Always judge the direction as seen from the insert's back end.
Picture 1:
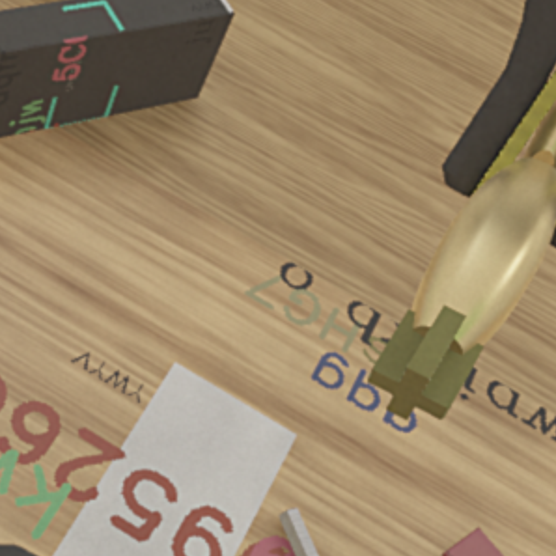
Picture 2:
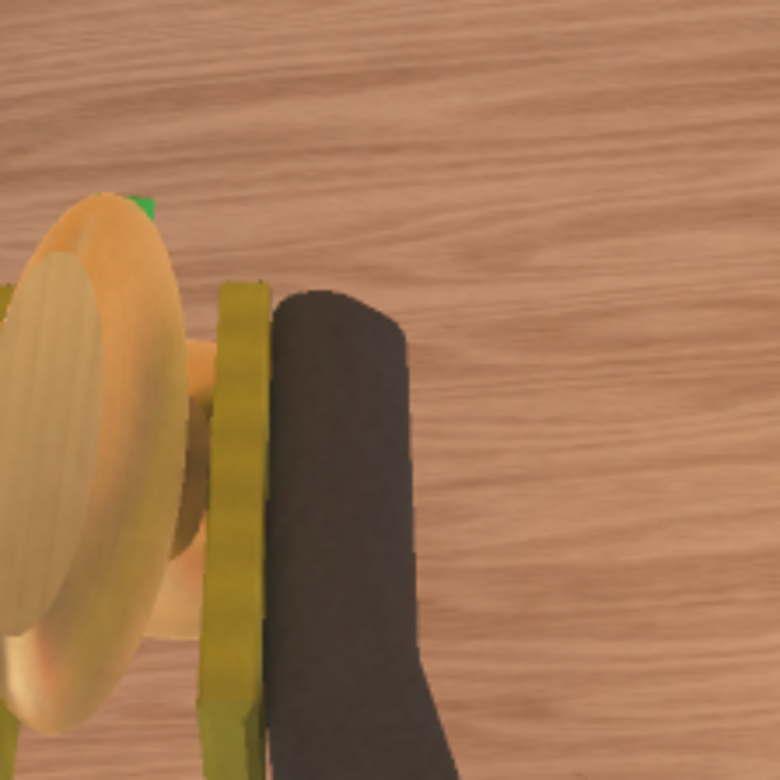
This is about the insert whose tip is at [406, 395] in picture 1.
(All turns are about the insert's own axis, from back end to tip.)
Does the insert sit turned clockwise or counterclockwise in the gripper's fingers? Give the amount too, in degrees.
clockwise, 6°
